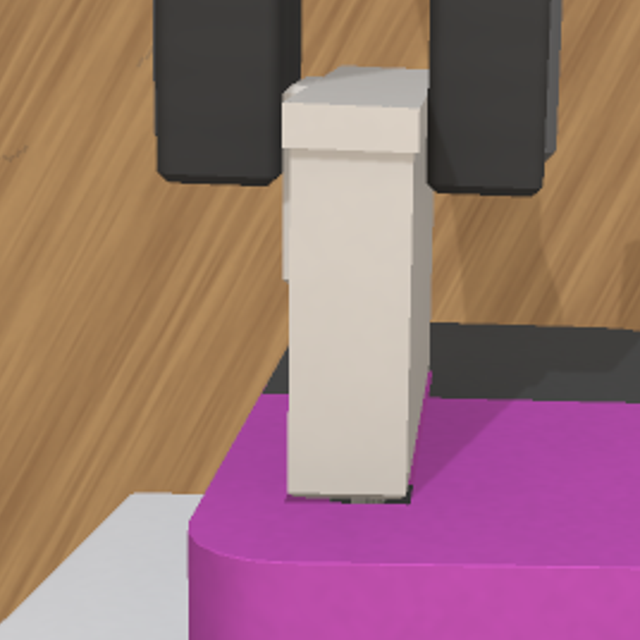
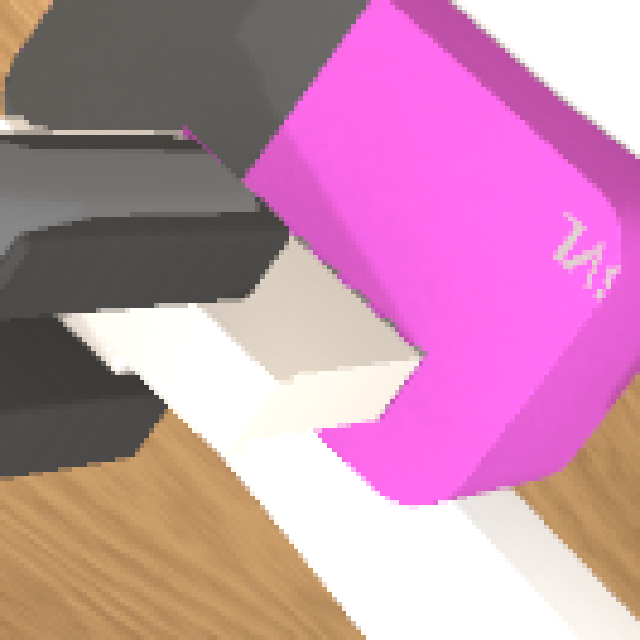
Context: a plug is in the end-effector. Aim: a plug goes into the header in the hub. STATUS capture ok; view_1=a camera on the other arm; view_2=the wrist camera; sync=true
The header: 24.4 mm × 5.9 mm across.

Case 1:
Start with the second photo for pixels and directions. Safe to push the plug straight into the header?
Yes. It's lined up and straight, so guide it straight in.
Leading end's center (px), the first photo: (368, 425)
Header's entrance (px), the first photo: (369, 427)
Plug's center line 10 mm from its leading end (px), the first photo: (371, 246)
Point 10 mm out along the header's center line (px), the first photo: (372, 249)
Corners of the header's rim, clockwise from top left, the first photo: (338, 369), (432, 371), (410, 504), (284, 502)
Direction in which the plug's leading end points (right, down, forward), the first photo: [-0.05, 0.98, 0.20]
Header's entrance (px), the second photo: (280, 272)
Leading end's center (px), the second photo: (280, 274)
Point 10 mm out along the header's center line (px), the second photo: (193, 277)
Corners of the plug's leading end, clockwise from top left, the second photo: (184, 131), (424, 357), (378, 419), (141, 193)
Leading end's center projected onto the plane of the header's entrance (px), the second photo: (281, 273)
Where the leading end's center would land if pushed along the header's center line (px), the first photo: (368, 428)
